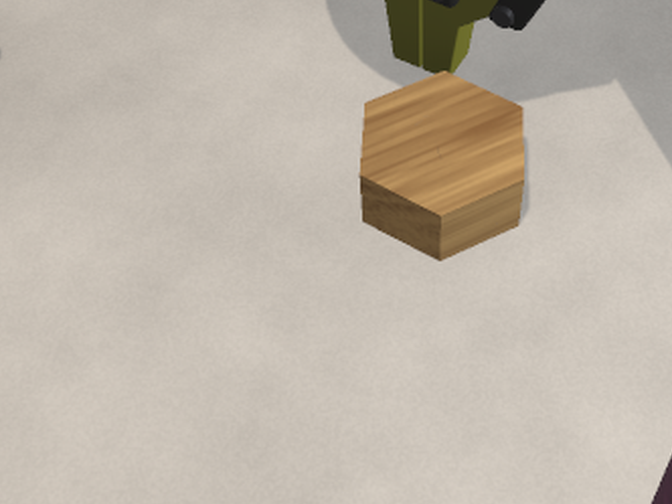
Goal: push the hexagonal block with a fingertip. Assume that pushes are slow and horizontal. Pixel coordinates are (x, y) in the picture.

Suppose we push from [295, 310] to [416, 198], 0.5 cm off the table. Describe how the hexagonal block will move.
It slides along with almost no turn.
